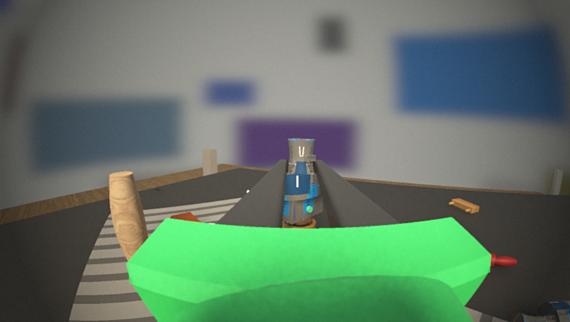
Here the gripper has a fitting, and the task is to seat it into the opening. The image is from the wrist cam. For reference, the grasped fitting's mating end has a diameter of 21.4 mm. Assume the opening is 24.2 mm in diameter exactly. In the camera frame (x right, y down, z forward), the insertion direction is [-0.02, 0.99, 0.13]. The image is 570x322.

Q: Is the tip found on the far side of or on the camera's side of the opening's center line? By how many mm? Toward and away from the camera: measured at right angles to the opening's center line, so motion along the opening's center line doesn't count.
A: Hard to tell from this view: somewhere between 2.0 mm to the camera's side and 8.0 mm to the far side. A closer look or another angle would help.
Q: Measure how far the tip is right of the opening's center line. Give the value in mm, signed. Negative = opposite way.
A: -0.7
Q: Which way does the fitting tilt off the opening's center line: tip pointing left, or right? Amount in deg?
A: 0.0°
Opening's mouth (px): (299, 221)
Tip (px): (299, 220)
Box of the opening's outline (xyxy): [287, 216, 312, 226]
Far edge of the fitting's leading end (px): (299, 216)
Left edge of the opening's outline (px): (287, 220)
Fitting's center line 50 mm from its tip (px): (300, 169)
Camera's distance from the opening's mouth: 20.0 cm
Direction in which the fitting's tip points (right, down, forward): [-0.02, 0.99, 0.13]
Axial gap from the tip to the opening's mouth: 0.2 mm
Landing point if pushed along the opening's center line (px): (299, 220)
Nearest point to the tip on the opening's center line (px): (299, 221)
